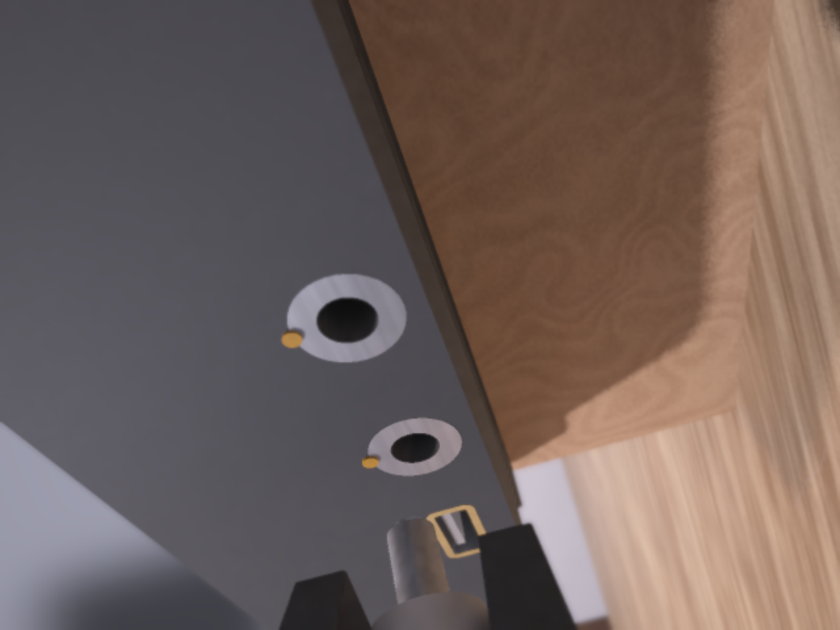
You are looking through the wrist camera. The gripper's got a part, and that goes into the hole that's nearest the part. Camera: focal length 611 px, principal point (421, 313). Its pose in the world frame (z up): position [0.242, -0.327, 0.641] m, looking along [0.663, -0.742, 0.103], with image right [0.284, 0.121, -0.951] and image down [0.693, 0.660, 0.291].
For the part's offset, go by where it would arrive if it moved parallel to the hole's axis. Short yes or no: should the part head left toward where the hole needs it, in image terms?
No
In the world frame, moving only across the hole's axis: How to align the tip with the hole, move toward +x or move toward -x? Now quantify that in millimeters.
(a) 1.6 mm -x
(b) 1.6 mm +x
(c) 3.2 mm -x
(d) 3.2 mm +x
a
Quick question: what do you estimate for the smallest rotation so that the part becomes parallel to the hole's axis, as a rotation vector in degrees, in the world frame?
[5, 0, -1]
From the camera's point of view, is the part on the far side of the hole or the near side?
The far side
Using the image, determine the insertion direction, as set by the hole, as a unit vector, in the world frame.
[0.00, -1.00, 0.00]
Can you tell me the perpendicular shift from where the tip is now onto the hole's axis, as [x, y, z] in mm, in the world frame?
[-1.6, 0.0, -2.2]
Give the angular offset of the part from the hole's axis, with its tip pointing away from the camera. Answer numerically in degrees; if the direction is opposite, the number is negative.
2
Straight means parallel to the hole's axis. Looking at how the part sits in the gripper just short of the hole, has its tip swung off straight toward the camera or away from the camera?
Its tip has swung 2° away from the camera.
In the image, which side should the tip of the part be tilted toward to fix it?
Right
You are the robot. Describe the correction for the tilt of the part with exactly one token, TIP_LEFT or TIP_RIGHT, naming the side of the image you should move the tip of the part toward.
TIP_RIGHT
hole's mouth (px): (415, 448)
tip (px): (409, 526)
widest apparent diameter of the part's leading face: 34 px
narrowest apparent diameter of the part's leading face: 18 px
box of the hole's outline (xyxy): [390, 432, 439, 462]
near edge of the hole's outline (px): (413, 432)
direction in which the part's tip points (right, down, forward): [-0.19, -0.62, 0.76]
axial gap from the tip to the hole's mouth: 9.1 mm
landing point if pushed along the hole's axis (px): (401, 459)
